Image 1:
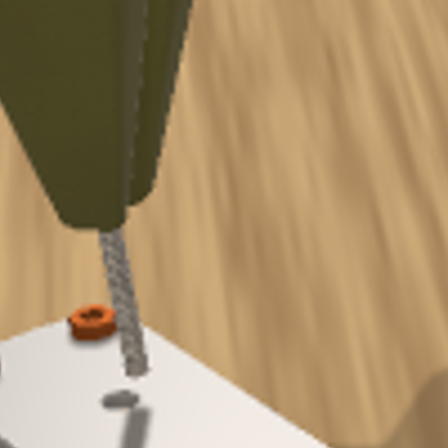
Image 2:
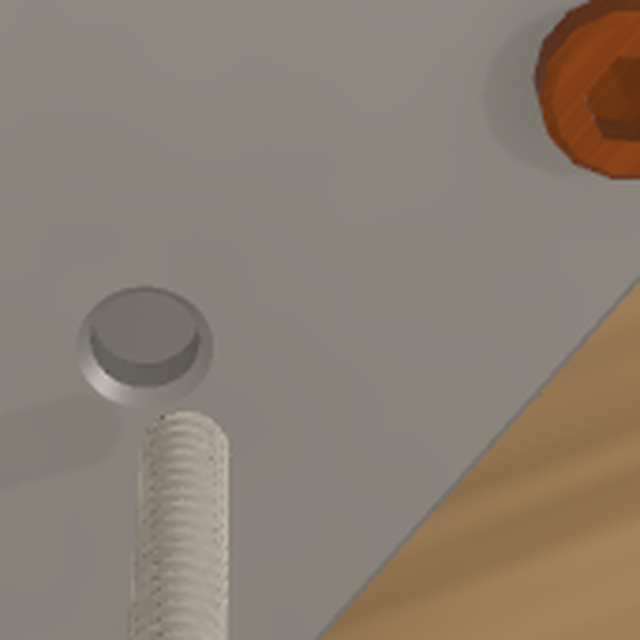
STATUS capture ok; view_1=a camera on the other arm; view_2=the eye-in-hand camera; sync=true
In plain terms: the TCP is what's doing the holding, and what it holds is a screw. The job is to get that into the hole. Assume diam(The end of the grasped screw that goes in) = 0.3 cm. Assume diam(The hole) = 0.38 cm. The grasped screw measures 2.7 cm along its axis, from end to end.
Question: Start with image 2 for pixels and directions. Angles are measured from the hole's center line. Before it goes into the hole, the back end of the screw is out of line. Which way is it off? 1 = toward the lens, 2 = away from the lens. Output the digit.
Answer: 1

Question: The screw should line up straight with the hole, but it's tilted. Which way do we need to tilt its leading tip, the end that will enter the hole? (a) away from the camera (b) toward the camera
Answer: b

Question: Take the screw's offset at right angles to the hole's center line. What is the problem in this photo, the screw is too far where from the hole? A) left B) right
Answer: B

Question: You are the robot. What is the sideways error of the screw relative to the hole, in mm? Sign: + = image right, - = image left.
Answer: +1.4 mm

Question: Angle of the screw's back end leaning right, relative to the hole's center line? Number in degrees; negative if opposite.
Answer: -1.5

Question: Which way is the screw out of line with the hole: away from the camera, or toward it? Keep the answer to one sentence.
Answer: It is out of line away from the camera.

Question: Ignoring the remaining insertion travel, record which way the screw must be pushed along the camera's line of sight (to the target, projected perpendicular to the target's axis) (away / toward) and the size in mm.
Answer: Toward, 1.9 mm
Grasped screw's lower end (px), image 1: (137, 372)
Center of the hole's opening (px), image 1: (120, 400)
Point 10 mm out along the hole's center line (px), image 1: (112, 323)
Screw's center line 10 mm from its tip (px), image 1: (122, 295)
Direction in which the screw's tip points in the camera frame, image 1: [0.23, 0.78, 0.58]
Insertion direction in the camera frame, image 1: [0.15, 0.79, 0.60]
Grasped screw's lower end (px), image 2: (185, 446)
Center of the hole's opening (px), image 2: (144, 347)
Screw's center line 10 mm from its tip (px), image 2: (178, 610)
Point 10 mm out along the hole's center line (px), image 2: (142, 517)
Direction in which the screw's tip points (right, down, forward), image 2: [0.03, -0.24, 0.97]
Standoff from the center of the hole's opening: 3.1 mm
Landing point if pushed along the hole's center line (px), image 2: (184, 396)
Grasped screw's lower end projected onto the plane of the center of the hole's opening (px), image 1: (140, 396)
